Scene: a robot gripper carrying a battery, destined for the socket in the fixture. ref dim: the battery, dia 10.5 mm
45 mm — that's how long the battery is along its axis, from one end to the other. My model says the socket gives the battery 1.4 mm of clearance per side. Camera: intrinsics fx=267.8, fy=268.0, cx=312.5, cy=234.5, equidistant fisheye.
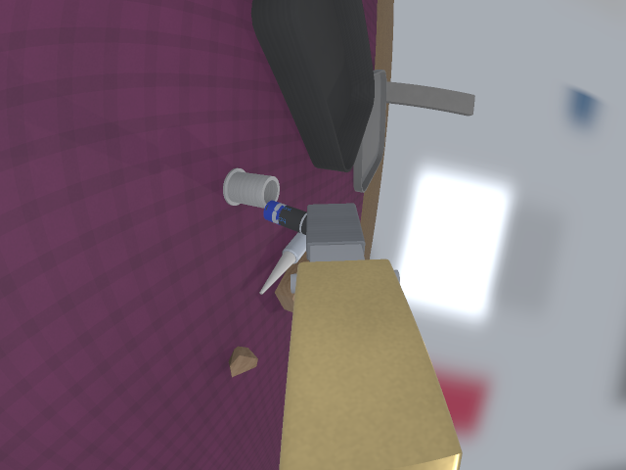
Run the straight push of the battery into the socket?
Not yet. Tilt the battery's back end 7° up in the image, pivoting on its leading end. Shift the battery 0.009 m up in the image and 0.003 m away from the camera. Then push it straight in.
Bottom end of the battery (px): (269, 209)
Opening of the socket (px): (271, 192)
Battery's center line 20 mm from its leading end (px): (302, 222)
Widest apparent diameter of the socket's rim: 25 px
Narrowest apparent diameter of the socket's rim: 13 px
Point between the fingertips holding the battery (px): (331, 229)
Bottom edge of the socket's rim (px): (268, 205)
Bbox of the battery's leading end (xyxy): [263, 200, 275, 219]
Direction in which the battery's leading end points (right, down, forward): [-0.87, -0.33, 0.37]
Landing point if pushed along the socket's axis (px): (264, 209)
